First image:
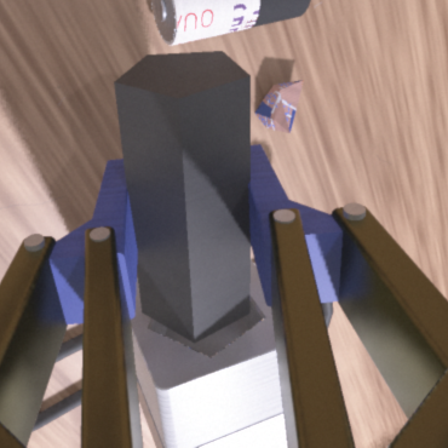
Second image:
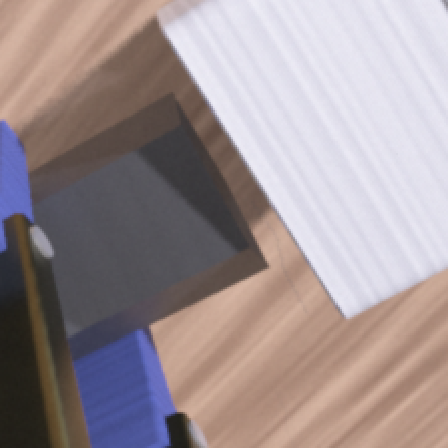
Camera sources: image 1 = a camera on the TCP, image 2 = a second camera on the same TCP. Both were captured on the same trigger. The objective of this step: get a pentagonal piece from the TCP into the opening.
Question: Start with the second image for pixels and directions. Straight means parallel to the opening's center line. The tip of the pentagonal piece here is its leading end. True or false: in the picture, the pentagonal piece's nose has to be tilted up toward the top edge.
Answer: True

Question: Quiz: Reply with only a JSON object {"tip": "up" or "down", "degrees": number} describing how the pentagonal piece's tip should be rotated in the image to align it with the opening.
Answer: {"tip": "up", "degrees": 2.6}

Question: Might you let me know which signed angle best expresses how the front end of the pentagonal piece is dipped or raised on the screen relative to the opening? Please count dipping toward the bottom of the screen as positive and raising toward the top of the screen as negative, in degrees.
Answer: +2.6°

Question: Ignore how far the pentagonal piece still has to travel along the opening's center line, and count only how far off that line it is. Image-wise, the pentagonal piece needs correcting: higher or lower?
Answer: Higher
